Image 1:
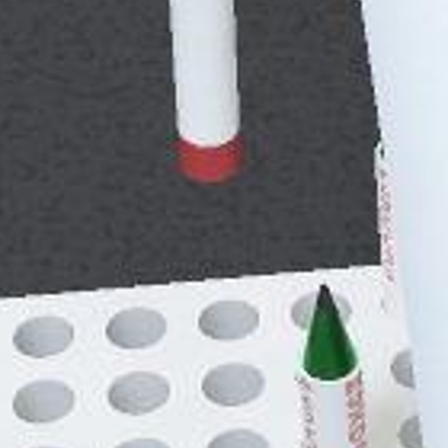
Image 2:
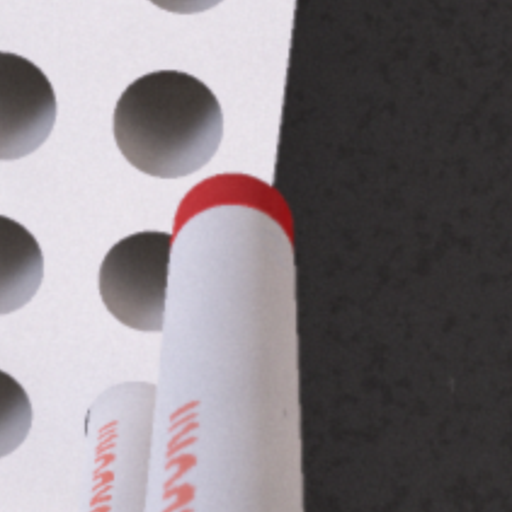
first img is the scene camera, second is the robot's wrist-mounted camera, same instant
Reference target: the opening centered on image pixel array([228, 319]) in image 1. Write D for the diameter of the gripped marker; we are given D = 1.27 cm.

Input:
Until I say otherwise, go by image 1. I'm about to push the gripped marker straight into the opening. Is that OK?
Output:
No. Swing the gripped marker's back end 3 degrees to the left, pivoting on its leading end. Shift the gripped marker 7.5 mm toward the viewer. Then guide it straight in.
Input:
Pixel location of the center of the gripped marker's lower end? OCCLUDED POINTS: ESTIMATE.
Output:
(210, 165)
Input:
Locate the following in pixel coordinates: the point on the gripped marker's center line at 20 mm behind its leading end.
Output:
(206, 91)
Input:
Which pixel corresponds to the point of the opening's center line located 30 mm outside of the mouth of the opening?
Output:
(217, 216)
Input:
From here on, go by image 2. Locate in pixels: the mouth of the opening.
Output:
(168, 124)
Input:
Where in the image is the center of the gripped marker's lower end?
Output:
(233, 226)
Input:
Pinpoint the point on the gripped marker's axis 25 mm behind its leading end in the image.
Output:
(230, 318)
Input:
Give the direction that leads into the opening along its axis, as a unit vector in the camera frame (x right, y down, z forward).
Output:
[-0.01, -0.45, 0.89]
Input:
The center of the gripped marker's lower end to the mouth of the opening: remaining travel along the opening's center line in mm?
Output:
37.7 mm
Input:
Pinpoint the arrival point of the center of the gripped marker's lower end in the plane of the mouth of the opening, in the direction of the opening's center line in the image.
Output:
(229, 128)
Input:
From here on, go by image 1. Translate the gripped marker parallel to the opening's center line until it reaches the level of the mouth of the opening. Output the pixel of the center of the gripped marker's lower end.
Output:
(225, 297)
